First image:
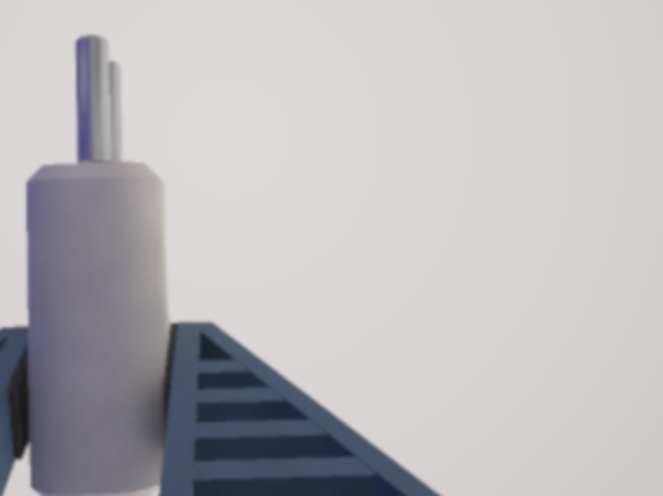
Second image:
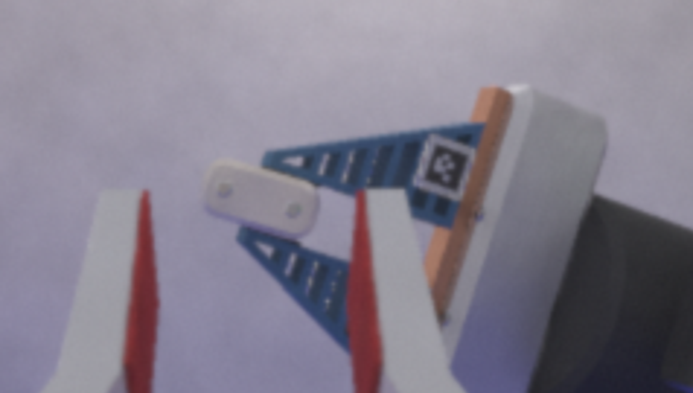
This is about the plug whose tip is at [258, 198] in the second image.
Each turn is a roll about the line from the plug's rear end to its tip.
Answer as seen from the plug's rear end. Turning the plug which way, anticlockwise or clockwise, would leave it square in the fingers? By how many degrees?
Anticlockwise, 2 degrees
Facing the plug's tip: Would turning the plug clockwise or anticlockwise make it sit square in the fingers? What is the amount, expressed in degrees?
Clockwise, 2 degrees
